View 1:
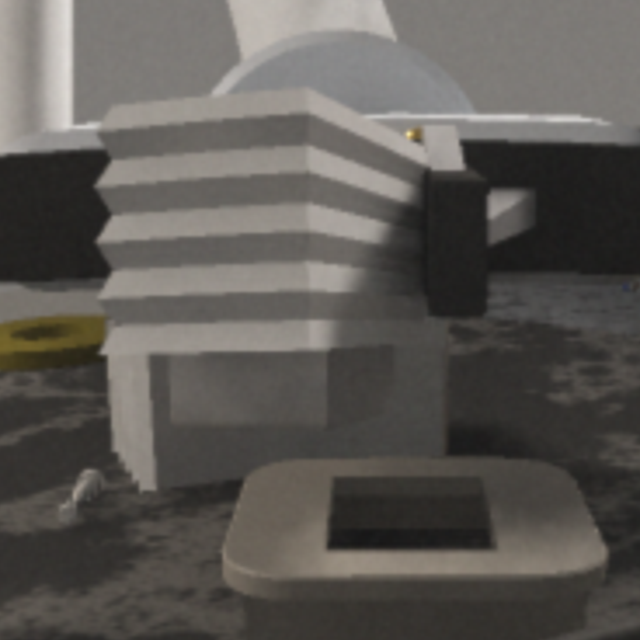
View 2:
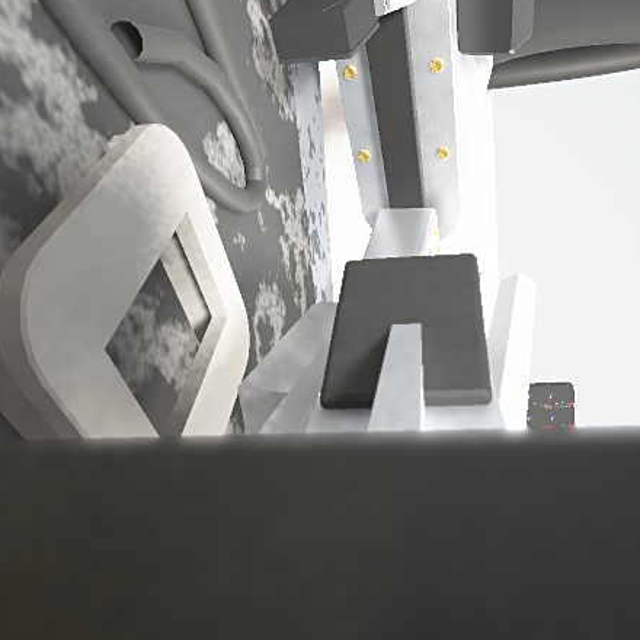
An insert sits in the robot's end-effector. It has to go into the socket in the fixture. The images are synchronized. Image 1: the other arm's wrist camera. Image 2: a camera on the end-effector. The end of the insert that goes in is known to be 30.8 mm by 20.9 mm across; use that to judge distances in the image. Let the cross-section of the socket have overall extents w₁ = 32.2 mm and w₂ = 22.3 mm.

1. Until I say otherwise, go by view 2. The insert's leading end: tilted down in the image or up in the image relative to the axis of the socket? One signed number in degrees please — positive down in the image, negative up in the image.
-7

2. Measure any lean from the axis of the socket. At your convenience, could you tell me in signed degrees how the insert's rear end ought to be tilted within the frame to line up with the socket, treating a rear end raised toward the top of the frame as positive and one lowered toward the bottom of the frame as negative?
+7°

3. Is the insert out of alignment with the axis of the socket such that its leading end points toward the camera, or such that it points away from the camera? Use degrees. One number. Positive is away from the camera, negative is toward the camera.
7

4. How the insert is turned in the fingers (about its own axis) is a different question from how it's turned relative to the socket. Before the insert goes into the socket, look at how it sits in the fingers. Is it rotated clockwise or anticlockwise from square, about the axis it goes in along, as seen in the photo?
It's rotated clockwise from square.

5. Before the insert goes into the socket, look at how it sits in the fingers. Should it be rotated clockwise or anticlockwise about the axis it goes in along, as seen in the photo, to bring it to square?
It should be rotated anticlockwise.

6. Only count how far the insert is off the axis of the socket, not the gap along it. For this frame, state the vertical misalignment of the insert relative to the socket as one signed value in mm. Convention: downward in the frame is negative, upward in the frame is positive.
-10.9 mm

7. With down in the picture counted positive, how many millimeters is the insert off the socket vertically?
10.9 mm

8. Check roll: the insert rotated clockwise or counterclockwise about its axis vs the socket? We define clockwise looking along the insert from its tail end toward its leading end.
Clockwise

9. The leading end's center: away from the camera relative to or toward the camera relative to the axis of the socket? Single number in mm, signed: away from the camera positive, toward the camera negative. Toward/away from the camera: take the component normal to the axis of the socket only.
11.8

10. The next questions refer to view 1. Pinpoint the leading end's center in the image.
(289, 421)

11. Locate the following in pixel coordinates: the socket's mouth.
(409, 510)

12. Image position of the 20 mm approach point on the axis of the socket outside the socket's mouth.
(409, 368)

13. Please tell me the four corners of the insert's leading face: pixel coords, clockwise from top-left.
(177, 430), (260, 413), (390, 414), (325, 431)

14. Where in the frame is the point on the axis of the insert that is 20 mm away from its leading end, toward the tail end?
(287, 273)

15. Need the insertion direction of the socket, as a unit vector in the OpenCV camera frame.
[0.00, 0.91, 0.41]

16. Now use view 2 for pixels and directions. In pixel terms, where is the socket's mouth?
(180, 328)

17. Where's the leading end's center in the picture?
(287, 391)

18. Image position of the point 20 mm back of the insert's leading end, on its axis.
(399, 404)

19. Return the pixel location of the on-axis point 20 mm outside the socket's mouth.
(306, 322)

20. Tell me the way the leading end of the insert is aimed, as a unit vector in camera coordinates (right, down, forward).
[-0.97, -0.09, 0.24]

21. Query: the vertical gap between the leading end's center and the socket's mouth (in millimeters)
13.0

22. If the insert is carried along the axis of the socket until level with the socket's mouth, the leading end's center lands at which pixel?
(214, 394)

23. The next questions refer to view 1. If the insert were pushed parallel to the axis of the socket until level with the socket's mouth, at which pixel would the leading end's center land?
(292, 512)

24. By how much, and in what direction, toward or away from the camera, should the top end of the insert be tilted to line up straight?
10° toward the camera

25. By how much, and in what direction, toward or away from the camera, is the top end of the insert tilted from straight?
10° away from the camera
